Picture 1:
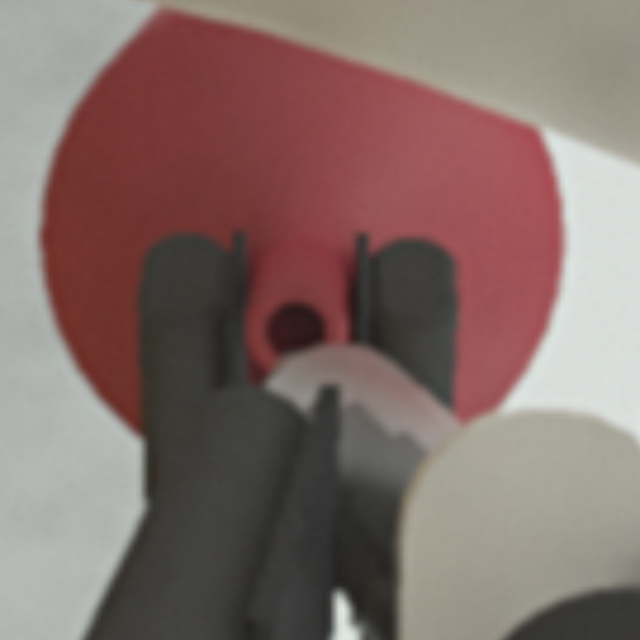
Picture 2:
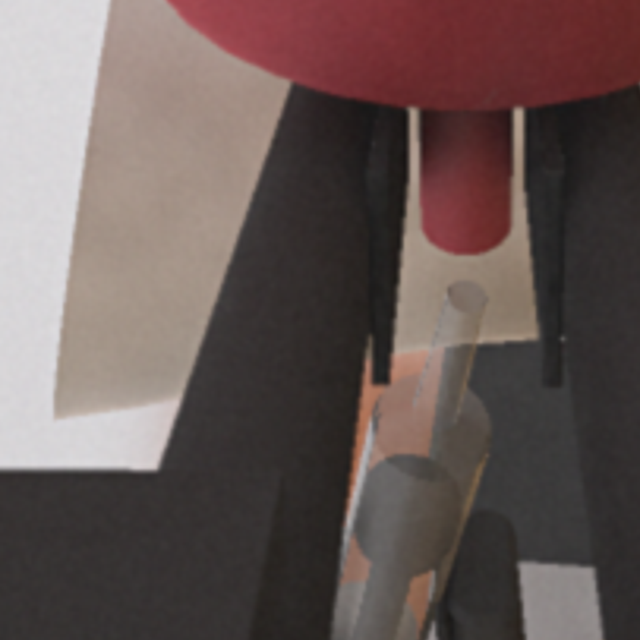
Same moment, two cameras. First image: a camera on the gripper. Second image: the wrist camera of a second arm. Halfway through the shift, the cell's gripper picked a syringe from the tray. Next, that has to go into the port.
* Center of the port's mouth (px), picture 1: (296, 331)
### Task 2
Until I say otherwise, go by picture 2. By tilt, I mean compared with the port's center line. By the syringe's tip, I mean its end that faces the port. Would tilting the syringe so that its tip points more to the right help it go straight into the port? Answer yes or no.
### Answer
no
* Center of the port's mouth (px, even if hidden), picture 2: (466, 224)
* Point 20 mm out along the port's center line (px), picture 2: (466, 356)
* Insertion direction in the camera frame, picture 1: [-0.03, -0.20, 0.98]
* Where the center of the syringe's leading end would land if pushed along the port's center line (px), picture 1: (295, 355)
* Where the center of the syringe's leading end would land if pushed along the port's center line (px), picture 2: (466, 241)
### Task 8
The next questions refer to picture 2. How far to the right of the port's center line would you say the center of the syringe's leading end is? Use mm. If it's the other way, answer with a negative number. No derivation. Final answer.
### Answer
0.1
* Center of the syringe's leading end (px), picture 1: (293, 376)
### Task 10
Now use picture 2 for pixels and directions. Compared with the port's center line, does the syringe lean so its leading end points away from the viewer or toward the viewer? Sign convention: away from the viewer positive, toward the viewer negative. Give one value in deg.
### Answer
-4
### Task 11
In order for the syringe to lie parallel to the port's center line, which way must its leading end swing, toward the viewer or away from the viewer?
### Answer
Away
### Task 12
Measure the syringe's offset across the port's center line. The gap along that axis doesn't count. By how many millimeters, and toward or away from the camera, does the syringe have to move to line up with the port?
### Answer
2.3 mm away from the camera.
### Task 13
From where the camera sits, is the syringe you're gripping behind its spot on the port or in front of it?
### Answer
In front
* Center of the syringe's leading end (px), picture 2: (467, 296)
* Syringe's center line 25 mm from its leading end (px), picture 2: (429, 434)
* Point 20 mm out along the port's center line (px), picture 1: (291, 386)
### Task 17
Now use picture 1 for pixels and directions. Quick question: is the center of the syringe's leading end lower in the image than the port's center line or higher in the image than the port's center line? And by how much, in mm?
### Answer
2.3 mm lower
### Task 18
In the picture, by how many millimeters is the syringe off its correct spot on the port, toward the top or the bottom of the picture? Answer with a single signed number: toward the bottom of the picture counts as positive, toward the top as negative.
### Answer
+2.3 mm
